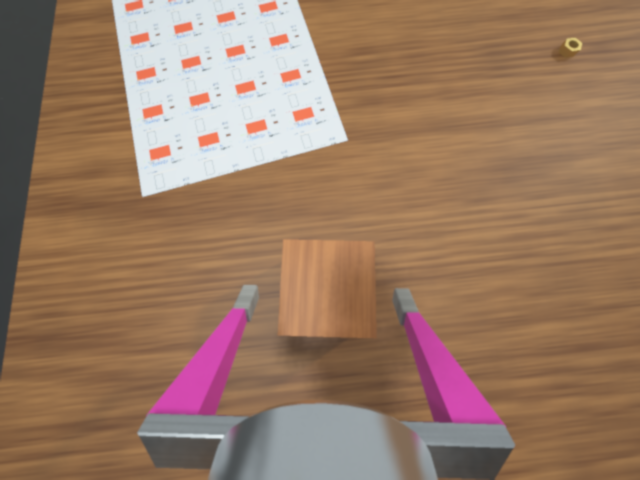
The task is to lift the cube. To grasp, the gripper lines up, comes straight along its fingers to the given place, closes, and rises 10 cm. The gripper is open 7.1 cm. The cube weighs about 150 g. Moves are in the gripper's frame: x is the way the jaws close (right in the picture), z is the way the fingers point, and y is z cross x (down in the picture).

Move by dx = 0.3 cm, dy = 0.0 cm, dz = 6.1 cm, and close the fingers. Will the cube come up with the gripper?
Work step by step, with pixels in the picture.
Open fingertips: (281, 239) and (379, 241)
Their height above the table: 5.2 cm
Way in: clear.
The fingers overlap it by 1.6 cm from their tips.
Width at the pads: 6.2 cm
Once gripped, the pads press on it head-on.
Weight: about 150 g
Center of mass: (327, 289)
The pads can hold that.
Answer: Yes

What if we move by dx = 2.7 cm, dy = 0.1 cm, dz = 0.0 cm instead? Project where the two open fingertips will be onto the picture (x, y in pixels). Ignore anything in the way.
(310, 294) and (444, 297)

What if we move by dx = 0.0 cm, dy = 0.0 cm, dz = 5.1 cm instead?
(275, 246) and (377, 248)

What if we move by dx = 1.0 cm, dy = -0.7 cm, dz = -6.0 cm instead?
(244, 392) and (469, 399)

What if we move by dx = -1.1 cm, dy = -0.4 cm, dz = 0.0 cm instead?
(237, 285) and (372, 288)

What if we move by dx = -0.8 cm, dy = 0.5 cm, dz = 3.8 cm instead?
(259, 261) and (366, 263)

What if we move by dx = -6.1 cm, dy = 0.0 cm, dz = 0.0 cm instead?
(145, 289) and (277, 292)

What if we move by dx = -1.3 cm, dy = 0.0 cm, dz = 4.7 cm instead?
(255, 248) and (358, 250)
